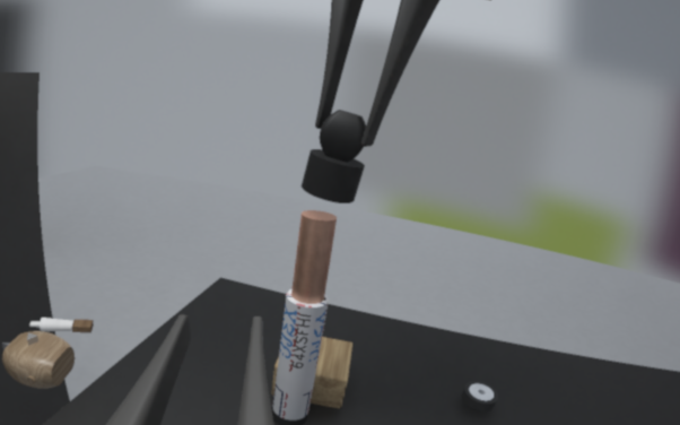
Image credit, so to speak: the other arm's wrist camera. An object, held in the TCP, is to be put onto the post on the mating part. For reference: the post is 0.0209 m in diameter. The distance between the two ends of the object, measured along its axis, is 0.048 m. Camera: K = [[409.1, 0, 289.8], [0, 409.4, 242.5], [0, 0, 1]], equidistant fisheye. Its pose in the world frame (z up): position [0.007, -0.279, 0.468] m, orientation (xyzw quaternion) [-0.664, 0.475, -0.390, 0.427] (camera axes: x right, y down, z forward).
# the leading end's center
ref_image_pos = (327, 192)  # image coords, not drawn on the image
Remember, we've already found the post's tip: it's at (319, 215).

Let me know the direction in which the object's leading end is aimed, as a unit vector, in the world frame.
[0.05, 0.14, -0.99]

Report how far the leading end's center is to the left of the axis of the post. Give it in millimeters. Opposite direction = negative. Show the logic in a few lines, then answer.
Leading end at (327, 192), post at (319, 215)
Gap along the axis ≈ 12.7 mm
Pushed straight on, it lands at (324, 213)
Its miss has a component of 5.4 px right
Scale that way ≈ 1.7 px/mm
Offset = 5.4 / 1.7 = 3.2 mm
Answer: -3.2

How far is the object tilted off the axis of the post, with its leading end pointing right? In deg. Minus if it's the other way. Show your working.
Leading end at (327, 192)
30 mm back along its center line: (341, 144)
If it were straight, that would be at (334, 142)
The difference has a component of 7.0 px right
At about 1.76 px/mm, that's 7.0 / 1.76 = 4.0 mm
Its back end leans asin(4.0 / 30) = 8° that way, so its leading end points left
Answer: -8

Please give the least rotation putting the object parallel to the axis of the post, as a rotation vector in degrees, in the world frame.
[-8, 3, 0]

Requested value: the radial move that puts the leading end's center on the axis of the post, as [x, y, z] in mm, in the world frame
[-5.8, 2.4, 0.0]

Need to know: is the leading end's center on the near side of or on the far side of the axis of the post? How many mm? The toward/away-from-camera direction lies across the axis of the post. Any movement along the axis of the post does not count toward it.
Can't tell exactly from this view: probably between 2.0 mm to the near side and 10.0 mm to the far side. A closer look or another angle would help.

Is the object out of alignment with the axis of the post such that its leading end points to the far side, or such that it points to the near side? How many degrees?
far side, 4 degrees

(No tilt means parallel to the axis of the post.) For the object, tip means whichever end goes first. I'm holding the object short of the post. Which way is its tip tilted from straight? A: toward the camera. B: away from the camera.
B
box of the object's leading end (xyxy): [301, 183, 354, 203]
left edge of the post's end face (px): (301, 212)
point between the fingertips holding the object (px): (342, 136)
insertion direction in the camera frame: [-0.11, 0.94, 0.33]
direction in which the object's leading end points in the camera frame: [-0.23, 0.88, 0.40]
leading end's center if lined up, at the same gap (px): (322, 194)
